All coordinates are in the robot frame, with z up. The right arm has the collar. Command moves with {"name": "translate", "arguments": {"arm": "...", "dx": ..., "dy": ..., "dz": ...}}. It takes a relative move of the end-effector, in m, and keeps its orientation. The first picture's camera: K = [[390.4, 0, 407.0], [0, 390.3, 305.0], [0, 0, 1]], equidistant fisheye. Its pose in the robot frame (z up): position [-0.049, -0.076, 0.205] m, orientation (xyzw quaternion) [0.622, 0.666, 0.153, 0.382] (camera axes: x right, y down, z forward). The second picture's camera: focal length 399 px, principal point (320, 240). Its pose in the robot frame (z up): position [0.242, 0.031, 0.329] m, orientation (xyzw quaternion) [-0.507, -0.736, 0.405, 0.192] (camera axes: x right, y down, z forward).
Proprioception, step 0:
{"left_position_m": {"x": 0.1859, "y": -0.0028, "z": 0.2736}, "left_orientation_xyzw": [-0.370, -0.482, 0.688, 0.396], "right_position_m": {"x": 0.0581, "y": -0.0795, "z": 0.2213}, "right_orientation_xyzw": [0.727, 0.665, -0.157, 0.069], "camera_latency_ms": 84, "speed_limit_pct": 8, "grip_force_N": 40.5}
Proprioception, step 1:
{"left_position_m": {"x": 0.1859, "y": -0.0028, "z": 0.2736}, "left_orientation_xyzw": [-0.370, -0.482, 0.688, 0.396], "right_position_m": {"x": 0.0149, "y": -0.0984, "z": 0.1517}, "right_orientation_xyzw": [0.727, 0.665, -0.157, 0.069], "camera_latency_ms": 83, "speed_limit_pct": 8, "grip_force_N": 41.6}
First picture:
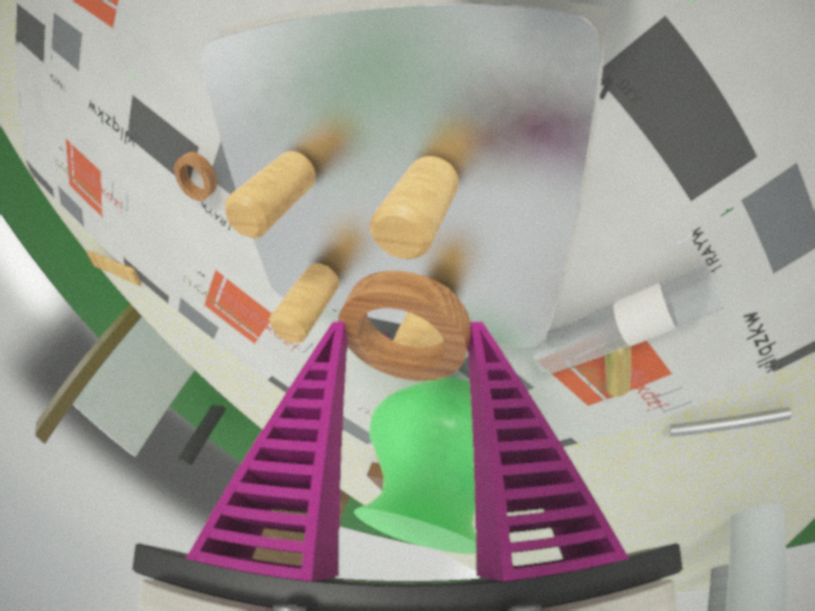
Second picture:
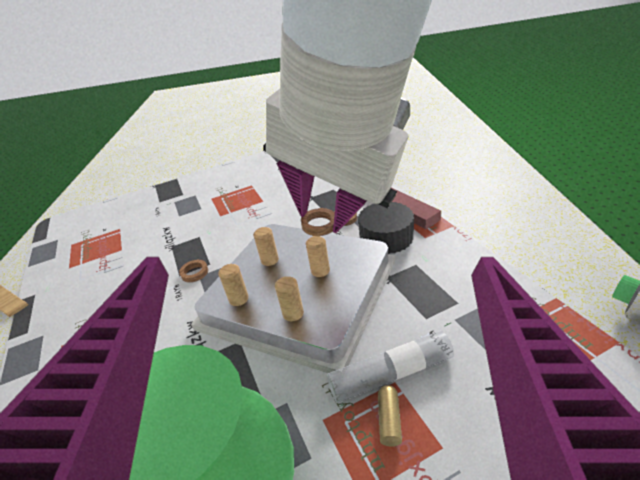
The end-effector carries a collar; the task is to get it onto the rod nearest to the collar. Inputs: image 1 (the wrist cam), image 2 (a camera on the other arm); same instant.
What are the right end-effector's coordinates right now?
{"x": 0.0149, "y": -0.0984, "z": 0.1517}
